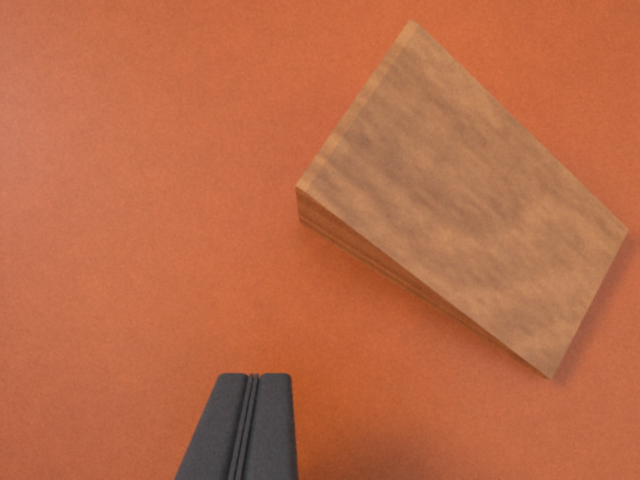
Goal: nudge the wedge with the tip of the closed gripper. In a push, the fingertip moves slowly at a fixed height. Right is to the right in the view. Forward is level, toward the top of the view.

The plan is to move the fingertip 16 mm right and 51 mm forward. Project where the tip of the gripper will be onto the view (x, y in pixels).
(340, 160)

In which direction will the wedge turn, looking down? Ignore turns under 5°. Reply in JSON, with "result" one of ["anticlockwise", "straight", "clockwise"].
{"result": "clockwise"}

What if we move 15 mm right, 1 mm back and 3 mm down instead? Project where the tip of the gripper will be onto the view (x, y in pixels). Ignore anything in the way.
(341, 427)
